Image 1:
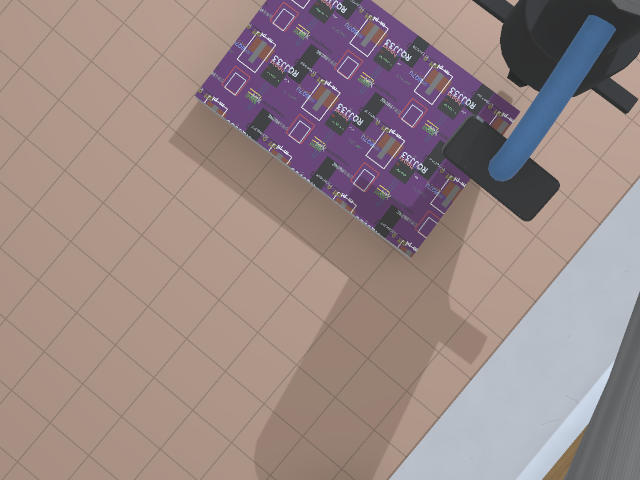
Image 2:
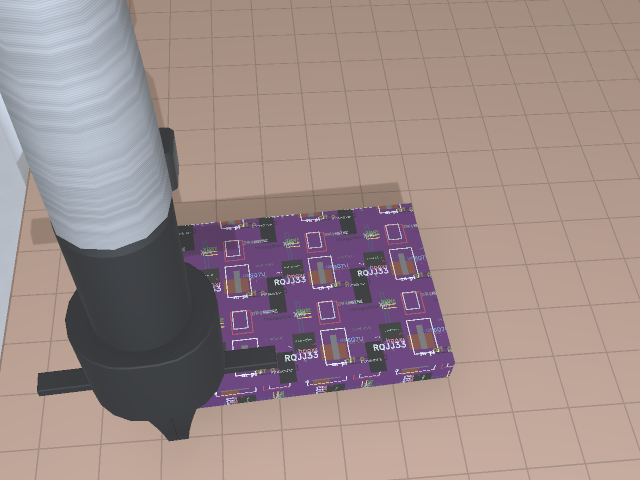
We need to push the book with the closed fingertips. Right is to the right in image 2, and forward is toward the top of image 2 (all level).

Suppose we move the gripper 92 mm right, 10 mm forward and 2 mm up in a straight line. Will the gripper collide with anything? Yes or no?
No
